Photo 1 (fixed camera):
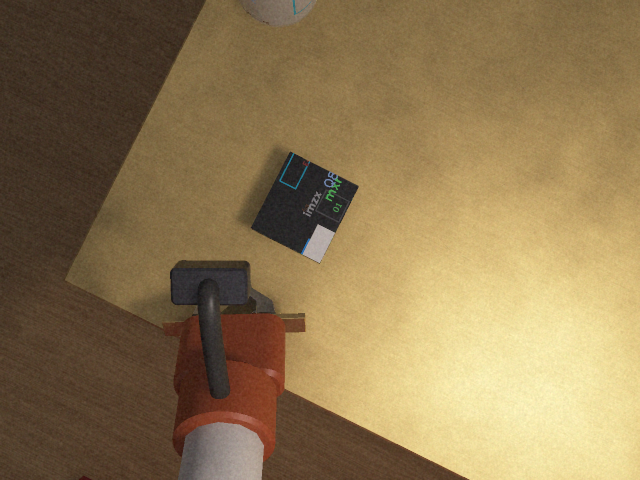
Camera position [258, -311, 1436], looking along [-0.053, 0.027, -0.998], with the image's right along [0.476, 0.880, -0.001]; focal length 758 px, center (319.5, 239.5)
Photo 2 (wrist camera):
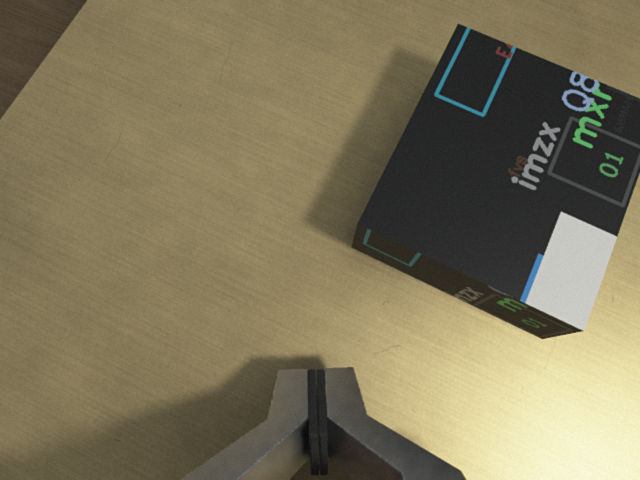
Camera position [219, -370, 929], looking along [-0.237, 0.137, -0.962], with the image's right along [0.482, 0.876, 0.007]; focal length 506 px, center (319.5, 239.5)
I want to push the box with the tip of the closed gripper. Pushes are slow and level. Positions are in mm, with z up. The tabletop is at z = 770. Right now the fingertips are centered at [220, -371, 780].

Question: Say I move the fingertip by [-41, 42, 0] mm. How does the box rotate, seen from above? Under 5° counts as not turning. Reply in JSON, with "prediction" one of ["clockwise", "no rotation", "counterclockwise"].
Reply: {"prediction": "clockwise"}
